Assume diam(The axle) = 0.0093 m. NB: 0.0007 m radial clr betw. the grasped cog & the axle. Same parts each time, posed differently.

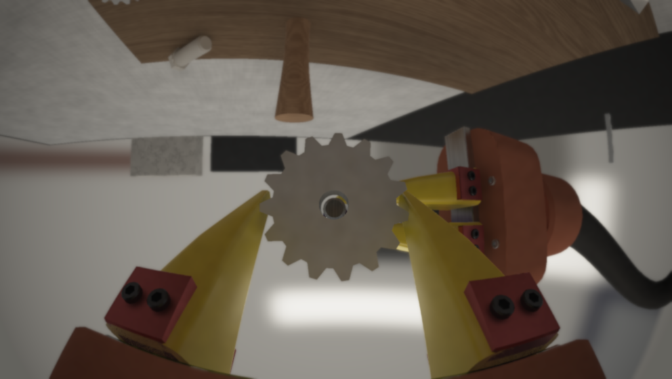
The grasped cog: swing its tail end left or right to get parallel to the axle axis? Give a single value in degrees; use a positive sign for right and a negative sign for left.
0.0

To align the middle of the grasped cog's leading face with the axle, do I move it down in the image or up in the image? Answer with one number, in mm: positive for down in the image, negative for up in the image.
0.1

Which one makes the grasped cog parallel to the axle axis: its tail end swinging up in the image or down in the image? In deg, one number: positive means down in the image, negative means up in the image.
0.0
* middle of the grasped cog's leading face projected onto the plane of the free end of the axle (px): (334, 208)

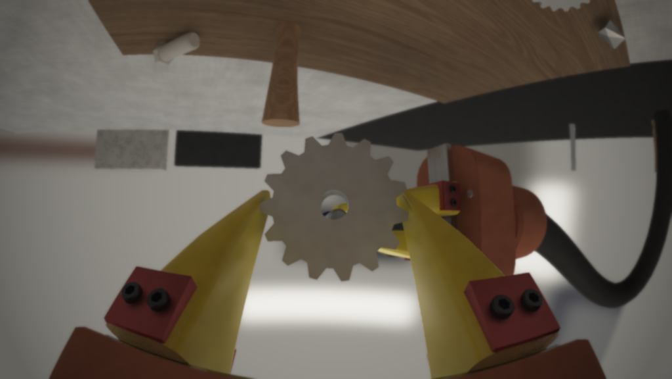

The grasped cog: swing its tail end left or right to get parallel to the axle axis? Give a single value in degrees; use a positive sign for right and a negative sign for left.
8.6

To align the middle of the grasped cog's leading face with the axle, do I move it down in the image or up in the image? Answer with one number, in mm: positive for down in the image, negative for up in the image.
3.4

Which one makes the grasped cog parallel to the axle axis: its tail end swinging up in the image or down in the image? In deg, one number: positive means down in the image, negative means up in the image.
0.4
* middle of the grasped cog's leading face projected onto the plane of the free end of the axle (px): (331, 210)

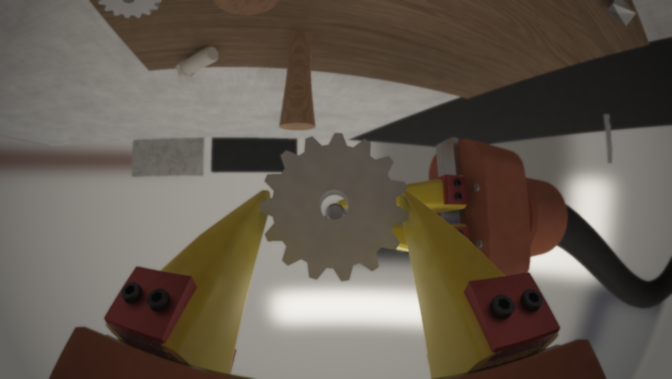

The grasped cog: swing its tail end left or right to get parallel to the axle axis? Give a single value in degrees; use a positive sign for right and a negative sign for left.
0.0

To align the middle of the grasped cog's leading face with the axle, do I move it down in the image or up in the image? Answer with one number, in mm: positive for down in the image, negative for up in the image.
0.0

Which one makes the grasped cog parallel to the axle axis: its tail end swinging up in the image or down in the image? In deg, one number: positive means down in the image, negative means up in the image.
0.0
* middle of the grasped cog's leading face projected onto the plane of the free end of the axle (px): (335, 212)

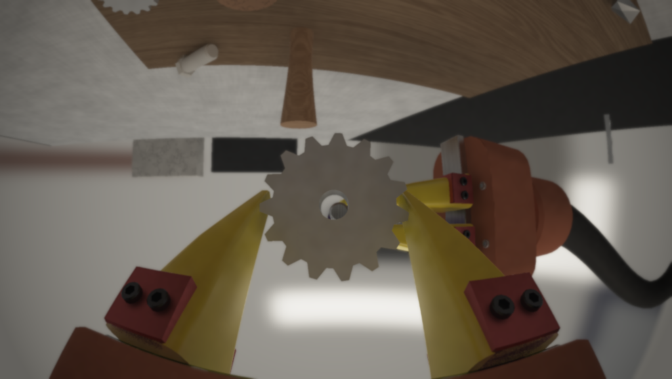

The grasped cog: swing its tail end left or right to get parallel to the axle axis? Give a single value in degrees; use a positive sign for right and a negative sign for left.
0.0

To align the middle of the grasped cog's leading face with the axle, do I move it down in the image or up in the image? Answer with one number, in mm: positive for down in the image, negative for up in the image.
0.1

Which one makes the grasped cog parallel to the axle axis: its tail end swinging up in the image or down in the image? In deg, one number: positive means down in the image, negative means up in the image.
-0.1
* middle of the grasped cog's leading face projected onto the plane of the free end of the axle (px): (335, 211)

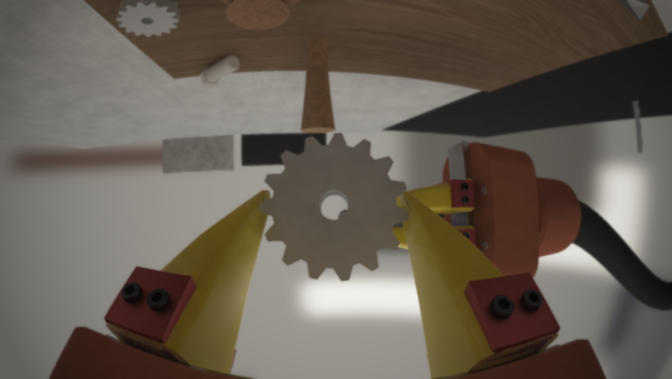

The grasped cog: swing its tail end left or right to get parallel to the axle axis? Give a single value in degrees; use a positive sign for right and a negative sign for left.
-6.9

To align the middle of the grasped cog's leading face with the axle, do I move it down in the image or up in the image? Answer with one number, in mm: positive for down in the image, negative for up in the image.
2.6

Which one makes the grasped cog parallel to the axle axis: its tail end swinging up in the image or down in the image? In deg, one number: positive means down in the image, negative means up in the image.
2.1
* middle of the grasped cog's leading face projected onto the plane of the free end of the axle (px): (343, 213)

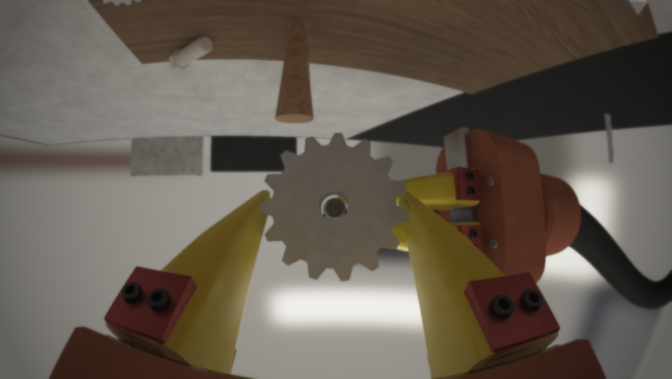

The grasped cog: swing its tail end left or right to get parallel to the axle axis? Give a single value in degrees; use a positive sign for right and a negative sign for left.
0.0

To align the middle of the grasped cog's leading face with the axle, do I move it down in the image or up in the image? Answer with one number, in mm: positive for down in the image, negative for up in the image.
0.0

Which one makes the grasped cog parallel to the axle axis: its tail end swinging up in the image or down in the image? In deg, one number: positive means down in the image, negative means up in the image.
0.0
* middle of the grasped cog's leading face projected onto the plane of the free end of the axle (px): (334, 208)

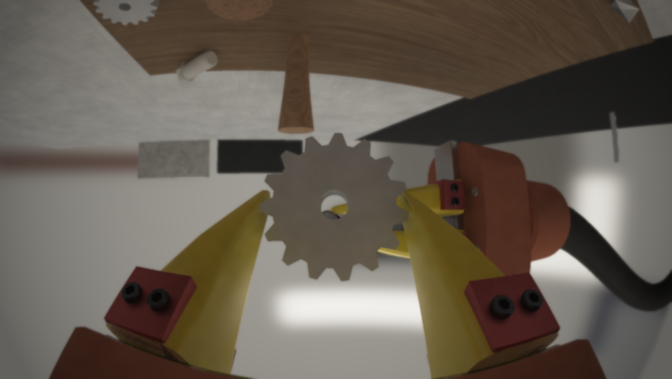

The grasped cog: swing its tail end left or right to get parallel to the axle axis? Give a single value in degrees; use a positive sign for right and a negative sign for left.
-1.5

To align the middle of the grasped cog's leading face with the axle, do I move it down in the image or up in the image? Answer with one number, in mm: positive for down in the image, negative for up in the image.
3.4

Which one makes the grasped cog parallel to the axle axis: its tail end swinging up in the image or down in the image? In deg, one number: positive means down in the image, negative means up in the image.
-0.1
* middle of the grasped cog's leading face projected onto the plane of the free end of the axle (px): (336, 212)

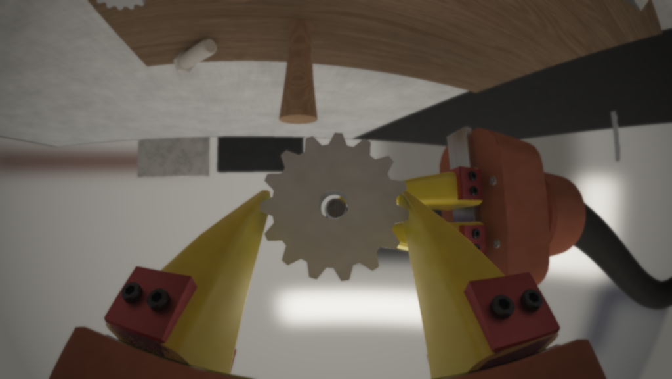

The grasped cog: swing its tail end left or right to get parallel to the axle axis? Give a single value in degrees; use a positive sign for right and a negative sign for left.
-1.4

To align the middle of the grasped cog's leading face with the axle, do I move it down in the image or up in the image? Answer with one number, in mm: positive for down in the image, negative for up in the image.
0.1

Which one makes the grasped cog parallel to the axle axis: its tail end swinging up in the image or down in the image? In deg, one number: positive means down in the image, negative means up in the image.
0.7
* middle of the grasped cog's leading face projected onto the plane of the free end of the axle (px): (334, 208)
